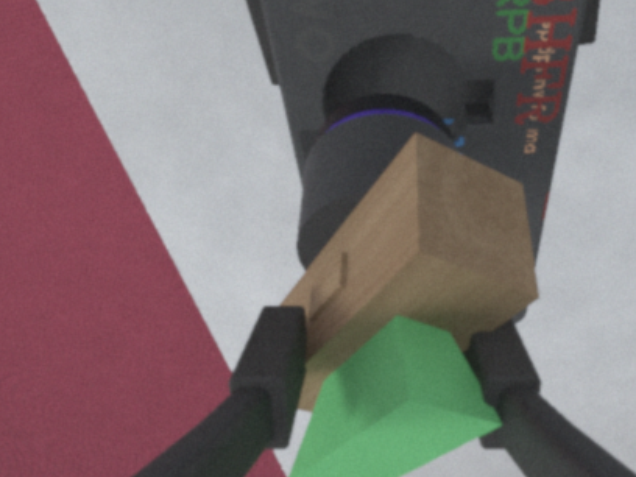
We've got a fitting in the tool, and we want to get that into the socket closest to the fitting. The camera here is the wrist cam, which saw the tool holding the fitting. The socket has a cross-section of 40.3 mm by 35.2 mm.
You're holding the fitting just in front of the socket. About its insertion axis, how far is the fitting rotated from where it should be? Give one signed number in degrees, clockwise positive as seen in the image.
+34.3°
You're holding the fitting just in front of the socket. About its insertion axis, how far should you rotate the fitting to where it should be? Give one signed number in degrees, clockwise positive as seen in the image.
-34.3°
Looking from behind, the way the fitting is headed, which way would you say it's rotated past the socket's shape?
Clockwise.
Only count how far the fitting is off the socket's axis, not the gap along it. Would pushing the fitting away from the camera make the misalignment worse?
Yes
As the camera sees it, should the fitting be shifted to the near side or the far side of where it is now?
the near side
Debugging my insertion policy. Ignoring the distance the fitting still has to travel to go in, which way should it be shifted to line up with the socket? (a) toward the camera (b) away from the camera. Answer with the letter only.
a
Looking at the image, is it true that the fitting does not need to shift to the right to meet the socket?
No
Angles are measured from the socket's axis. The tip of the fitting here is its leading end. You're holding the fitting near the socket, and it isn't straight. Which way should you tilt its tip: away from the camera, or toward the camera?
away
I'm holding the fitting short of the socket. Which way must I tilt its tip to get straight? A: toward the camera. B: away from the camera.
B
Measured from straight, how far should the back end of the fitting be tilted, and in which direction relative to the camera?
5.0°, toward the camera
